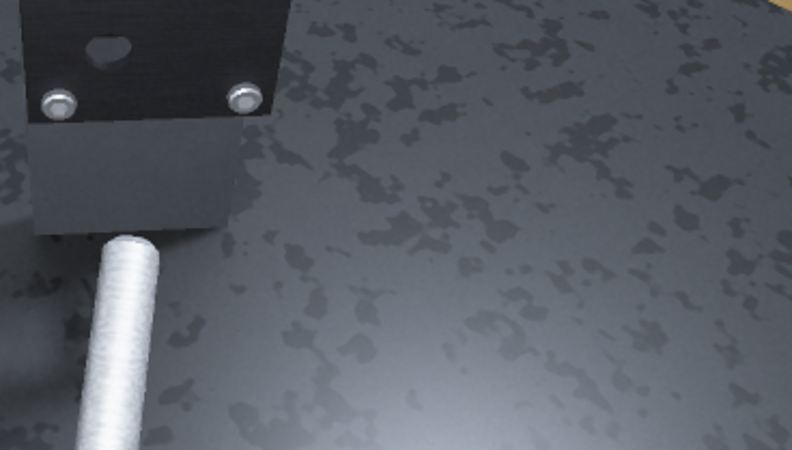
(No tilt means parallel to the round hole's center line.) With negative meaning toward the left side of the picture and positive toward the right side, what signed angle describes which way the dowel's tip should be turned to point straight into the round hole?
-12°
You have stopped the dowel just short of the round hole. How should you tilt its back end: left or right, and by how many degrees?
Right, 12°
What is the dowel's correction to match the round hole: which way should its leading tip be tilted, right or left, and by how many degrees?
Left, 12 degrees
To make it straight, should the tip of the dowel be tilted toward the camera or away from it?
The tip should be tilted 18° away from the camera.
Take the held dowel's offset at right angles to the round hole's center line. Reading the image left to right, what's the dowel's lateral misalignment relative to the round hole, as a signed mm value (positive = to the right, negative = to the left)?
+1 mm
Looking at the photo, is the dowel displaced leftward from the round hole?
No
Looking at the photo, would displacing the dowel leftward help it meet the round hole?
Yes
